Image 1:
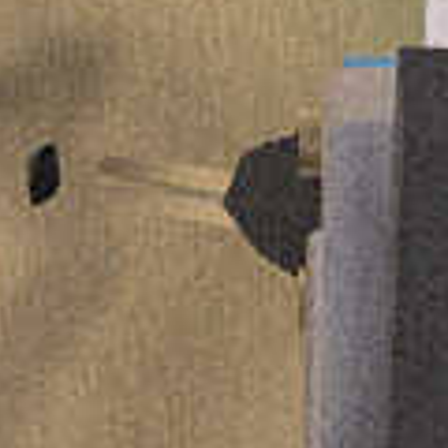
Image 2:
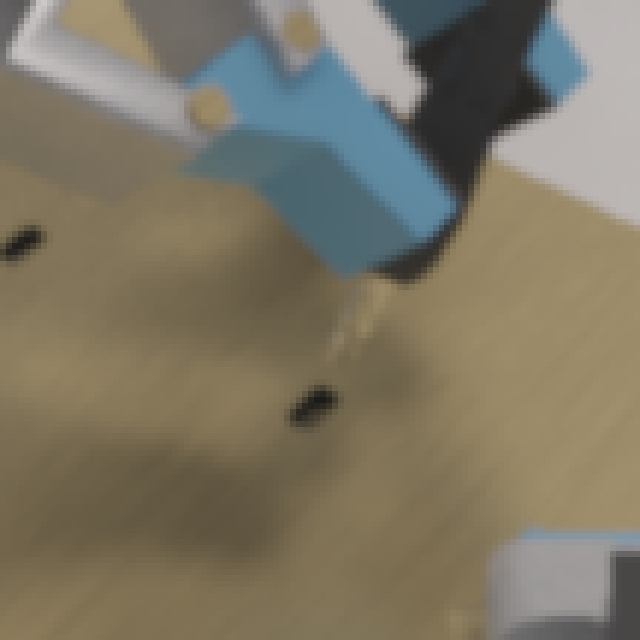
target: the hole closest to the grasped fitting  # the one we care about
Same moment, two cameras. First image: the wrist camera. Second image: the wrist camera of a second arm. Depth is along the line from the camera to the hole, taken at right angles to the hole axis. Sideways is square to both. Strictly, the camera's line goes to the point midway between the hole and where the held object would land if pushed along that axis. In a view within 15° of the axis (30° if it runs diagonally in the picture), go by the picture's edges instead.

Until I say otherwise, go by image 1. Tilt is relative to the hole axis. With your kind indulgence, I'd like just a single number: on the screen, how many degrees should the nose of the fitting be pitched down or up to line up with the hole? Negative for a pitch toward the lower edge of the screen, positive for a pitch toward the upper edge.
+19°

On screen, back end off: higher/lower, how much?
Higher, 19°

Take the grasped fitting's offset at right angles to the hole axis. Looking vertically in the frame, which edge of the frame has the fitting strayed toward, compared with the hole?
The top edge

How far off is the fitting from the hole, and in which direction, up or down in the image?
4 mm up

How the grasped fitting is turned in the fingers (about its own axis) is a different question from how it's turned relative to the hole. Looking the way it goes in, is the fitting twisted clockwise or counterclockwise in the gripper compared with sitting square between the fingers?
It's twisted counterclockwise in the gripper.

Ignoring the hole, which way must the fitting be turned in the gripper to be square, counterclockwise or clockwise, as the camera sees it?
It must be turned clockwise in the gripper.

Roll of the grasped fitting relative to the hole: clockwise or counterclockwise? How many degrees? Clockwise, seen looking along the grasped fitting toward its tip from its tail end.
Counterclockwise, 24°
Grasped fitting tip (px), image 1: [113, 179]
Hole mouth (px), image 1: [43, 174]
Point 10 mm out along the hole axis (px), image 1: [104, 220]
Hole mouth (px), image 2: [313, 407]
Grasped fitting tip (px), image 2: [344, 346]
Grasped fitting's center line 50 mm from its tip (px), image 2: [496, 46]
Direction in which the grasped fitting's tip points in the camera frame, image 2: [-0.37, 0.74, 0.56]
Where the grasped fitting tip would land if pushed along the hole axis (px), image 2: [344, 396]
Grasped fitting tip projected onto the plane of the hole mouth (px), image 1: [56, 138]
